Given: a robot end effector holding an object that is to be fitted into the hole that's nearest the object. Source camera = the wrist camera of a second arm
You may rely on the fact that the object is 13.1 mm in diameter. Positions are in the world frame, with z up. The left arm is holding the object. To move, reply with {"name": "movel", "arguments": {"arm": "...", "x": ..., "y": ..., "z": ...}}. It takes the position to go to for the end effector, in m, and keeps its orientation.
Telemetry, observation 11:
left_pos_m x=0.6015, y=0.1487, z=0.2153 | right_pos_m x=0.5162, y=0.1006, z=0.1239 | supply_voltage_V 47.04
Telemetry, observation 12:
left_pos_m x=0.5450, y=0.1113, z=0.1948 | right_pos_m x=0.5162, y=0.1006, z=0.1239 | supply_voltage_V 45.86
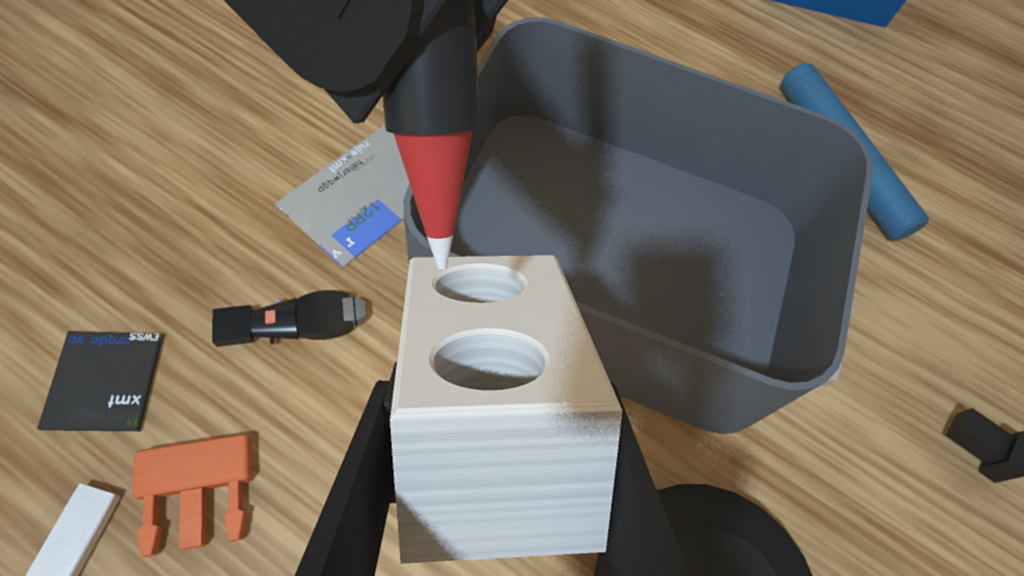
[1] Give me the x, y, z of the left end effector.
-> x=0.5450, y=0.1113, z=0.1948
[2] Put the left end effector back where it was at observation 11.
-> {"name": "movel", "arguments": {"arm": "left", "x": 0.6015, "y": 0.1487, "z": 0.2153}}
